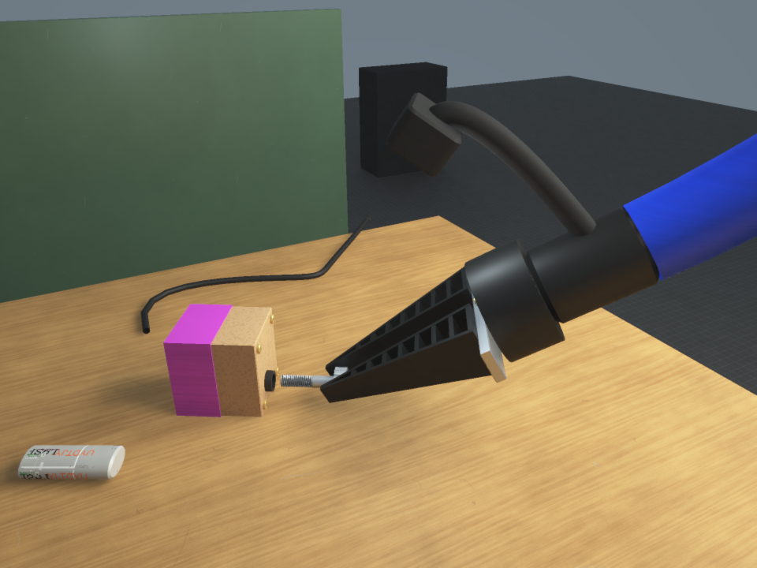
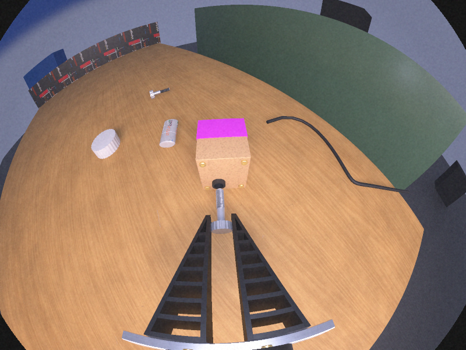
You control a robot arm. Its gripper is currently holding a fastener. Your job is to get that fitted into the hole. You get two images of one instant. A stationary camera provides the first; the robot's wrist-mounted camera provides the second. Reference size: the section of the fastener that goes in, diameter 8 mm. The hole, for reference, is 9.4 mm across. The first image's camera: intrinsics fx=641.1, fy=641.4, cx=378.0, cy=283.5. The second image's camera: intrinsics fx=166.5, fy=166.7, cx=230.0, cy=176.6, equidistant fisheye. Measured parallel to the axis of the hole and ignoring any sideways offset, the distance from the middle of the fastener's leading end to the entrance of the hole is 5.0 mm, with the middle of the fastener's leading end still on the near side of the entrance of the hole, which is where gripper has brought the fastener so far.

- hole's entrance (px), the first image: (273, 380)
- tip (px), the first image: (281, 380)
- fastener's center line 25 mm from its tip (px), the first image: (320, 381)
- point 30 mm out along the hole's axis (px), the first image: (320, 382)
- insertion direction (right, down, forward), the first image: [-1.00, -0.02, 0.06]
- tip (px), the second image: (219, 190)
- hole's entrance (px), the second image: (218, 185)
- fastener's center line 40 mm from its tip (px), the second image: (221, 229)
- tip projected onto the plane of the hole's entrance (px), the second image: (219, 185)
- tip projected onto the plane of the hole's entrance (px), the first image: (273, 380)
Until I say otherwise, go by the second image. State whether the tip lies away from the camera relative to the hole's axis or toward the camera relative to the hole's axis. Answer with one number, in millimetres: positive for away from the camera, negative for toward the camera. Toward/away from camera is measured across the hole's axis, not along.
-0.1
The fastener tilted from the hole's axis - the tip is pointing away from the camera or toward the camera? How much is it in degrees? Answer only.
0 degrees
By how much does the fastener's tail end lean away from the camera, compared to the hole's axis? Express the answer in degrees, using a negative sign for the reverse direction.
0
